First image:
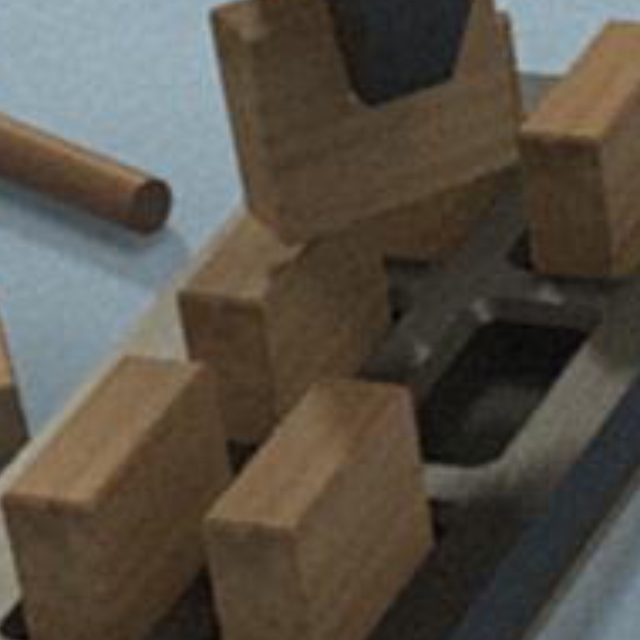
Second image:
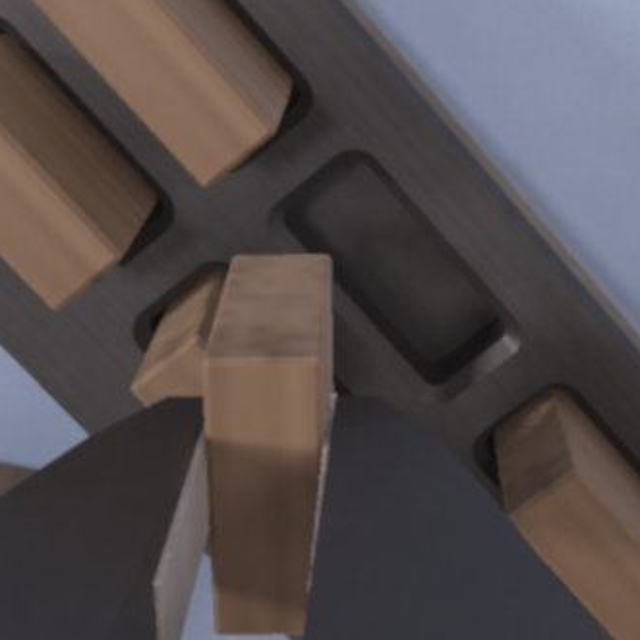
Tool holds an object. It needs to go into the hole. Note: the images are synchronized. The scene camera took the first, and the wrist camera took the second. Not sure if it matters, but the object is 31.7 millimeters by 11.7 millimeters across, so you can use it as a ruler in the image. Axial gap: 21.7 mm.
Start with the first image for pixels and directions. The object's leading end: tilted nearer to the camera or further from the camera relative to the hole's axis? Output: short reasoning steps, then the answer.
If it were straight, the object would be seen about 62° from end-on
It's seen about 61° from end-on
Its back end leans 62 - 61 = 1° nearer to the camera, so its leading end points further from the camera
Answer: Further

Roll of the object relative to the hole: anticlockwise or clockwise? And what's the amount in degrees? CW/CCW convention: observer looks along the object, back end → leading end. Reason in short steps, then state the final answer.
Across its leading end, its midline runs from (271, 230) to (494, 147)
Matched to the hole, that would run from (332, 253) to (433, 126)
So it's rolled about 40° clockwise
Answer: 40° clockwise

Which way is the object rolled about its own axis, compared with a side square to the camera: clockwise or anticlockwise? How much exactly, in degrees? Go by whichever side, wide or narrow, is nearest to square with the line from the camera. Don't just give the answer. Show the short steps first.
Across its leading end, its midline runs from (271, 230) to (494, 147)
Square to the camera, that would run from (259, 209) to (507, 168)
So it's rolled about 22° anticlockwise
Answer: 22° anticlockwise

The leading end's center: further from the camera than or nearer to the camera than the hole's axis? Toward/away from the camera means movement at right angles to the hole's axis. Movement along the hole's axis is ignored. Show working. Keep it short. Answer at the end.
The first image: leading end at (383, 188), hole at (483, 380)
The second image: leading end at (285, 373), hole at (395, 280)
Let g be the gap along the axis, d the offset away from the first image's camera, and s the offset to the right in the first image
s ≈ -8.3 mm
In the first image it looks 24.4 mm out along the axis: 0.86 g + 0.5 d = 24.4
In the second image it looks -13.6 mm across the axis (right is positive): -0.92 d + 0.38 s = -13.6
Solving: g = 21.8 mm, d = 11.4 mm
Answer: Further
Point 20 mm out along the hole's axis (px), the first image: (461, 235)
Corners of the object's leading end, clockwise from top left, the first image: (252, 213), (475, 130), (514, 164), (289, 248)
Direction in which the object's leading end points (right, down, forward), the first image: [0.09, 0.78, 0.62]
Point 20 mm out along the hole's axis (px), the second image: (395, 342)
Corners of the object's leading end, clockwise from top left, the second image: (238, 258), (325, 257), (329, 482), (246, 483)
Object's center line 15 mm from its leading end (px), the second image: (275, 438)
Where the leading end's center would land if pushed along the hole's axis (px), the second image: (299, 302)
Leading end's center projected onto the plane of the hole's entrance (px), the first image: (408, 344)
